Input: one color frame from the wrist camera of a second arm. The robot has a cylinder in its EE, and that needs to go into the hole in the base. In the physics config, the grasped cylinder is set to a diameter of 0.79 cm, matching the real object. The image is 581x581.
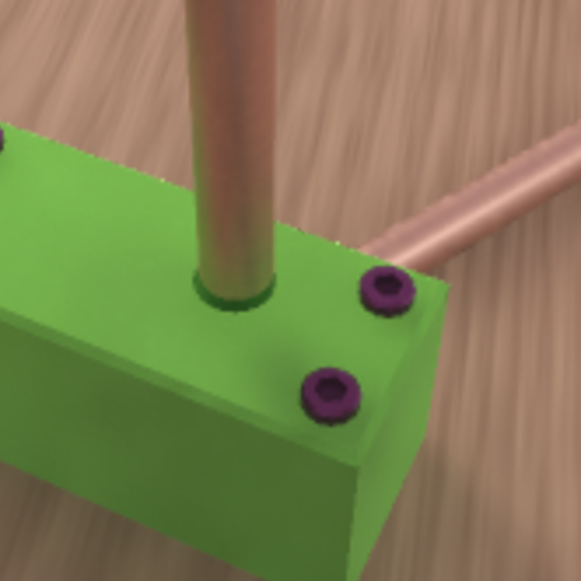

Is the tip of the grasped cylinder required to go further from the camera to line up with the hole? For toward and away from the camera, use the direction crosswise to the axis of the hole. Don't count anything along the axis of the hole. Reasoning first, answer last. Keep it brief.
Lower end at [236, 268], hole at [234, 279]
Gap along the axis ≈ 6.4 mm
Pushed straight in, it lands at [235, 308]
Its miss has a component of 28.6 px nearer to the camera
Scale that way ≈ 7.09 px/mm
Offset = 28.6 / 7.09 = 4.0 mm
So: Yes
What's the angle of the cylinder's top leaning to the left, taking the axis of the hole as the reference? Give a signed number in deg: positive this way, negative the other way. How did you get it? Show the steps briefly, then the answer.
Lower end at [236, 268]
30 mm back along its center line: [232, 66]
If it were straight, that would be at [239, 47]
The difference has a component of 7.1 px to the left
At about 11.14 px/mm, that's 7.1 / 11.14 = 0.6 mm
Its top leans asin(0.6 / 30) = 1° that way, so its lower end points to the right
So: 1
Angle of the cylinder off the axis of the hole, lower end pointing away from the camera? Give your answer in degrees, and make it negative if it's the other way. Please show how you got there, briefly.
Lower end at [236, 268]
30 mm back along its center line: [232, 66]
If it were straight, that would be at [239, 47]
The difference has a component of 18.3 px nearer to the camera
At about 7.16 px/mm, that's 18.3 / 7.16 = 2.6 mm
Its top leans asin(2.6 / 30) = 5° that way, so its lower end points further from the camera
So: 5
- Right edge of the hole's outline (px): [276, 280]
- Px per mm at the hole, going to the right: 9.1
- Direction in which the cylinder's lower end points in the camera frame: [0.00, 0.70, 0.72]
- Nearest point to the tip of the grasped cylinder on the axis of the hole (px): [235, 239]
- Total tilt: 5°
